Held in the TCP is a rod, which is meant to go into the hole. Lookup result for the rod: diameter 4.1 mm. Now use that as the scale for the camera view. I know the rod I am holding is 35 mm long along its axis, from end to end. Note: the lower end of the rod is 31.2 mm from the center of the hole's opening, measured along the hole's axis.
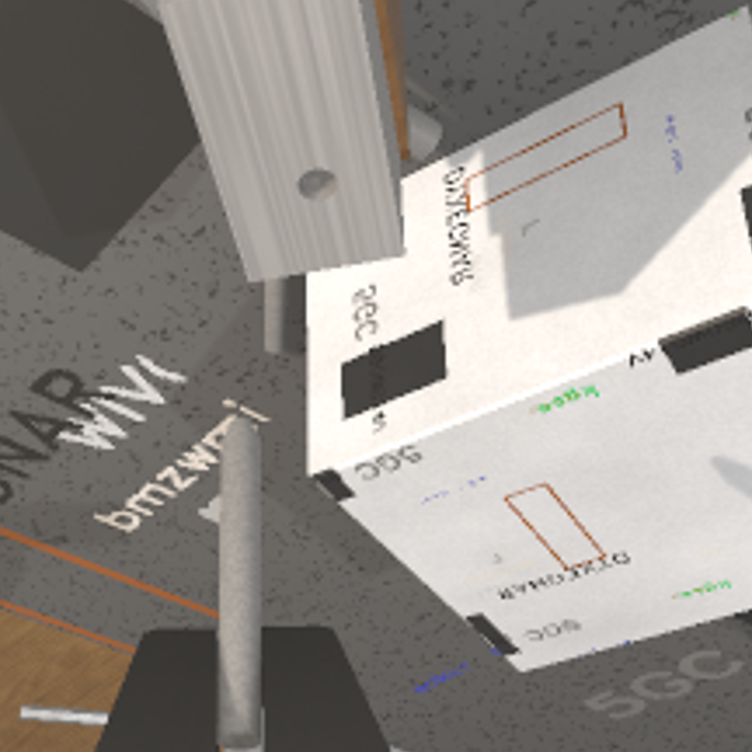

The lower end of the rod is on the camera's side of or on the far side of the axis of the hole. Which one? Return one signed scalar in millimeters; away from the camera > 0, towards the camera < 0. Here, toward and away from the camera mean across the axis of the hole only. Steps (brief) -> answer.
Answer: Tip at [241, 423], hole at [317, 185]
Gap along the axis ≈ 31.2 mm
Pushed straight in, it lands at [245, 199]
Its miss has a component of 13.8 px away from the camera
Scale that way ≈ 7.04 px/mm
Offset = 13.8 / 7.04 = 2.0 mm
Answer: 2.0

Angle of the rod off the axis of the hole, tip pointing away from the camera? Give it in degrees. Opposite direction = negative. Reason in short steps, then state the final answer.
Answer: If it were straight, the rod would be seen about 52° from end-on
It's seen about 54° from end-on
Its tail end leans 54 - 52 = 2° away from the camera, so its tip points towards the camera
Answer: -2
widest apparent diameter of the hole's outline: 40 px
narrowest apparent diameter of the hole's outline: 31 px
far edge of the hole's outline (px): [317, 200]
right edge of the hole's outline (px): [337, 184]
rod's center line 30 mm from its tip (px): [239, 689]
